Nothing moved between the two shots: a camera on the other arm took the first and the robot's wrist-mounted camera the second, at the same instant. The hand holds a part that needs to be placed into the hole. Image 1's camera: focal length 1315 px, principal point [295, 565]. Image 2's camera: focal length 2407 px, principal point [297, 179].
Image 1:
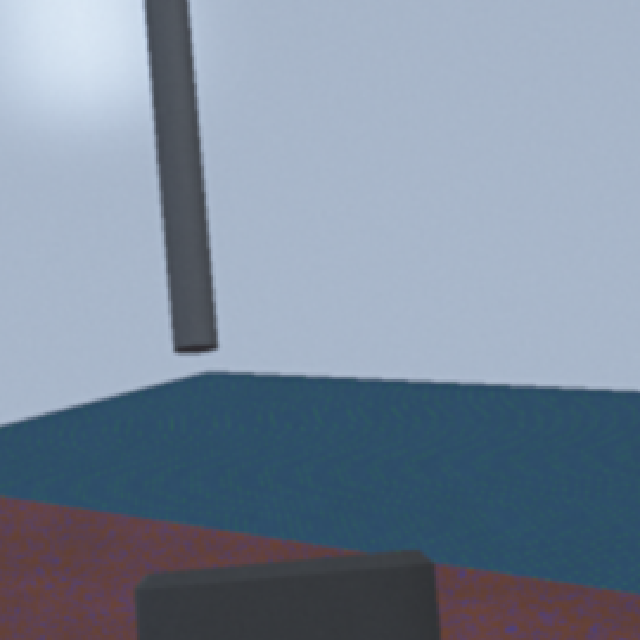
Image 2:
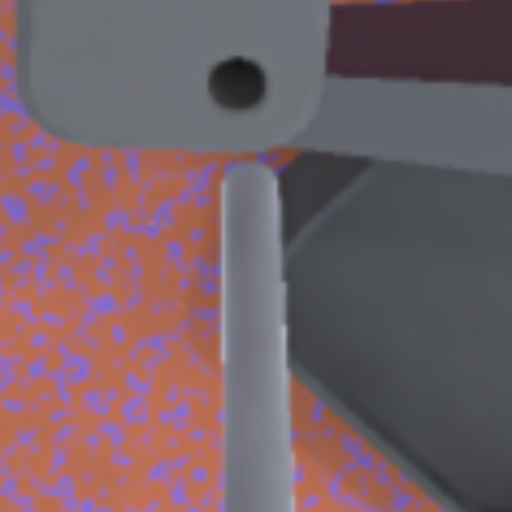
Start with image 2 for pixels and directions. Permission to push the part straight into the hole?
No. Move the part 0.08 cm to the far side. Then push it straight in.
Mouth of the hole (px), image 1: [207, 568]
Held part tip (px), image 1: [196, 349]
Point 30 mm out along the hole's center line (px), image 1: [180, 272]
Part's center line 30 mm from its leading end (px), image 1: [170, 57]
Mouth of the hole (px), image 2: [237, 86]
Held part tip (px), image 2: [250, 187]
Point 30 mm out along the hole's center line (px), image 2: [251, 242]
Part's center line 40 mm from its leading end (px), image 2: [257, 450]
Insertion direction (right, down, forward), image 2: [-0.06, -0.45, 0.89]
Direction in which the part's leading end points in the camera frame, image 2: [-0.03, -0.44, 0.90]
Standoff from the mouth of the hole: 2.21 cm
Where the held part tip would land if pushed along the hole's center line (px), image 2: [239, 78]
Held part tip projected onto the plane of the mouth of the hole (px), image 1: [215, 567]
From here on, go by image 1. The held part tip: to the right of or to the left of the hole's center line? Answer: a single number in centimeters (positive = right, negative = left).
0.09
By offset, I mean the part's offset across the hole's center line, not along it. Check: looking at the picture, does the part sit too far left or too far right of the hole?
Too far right
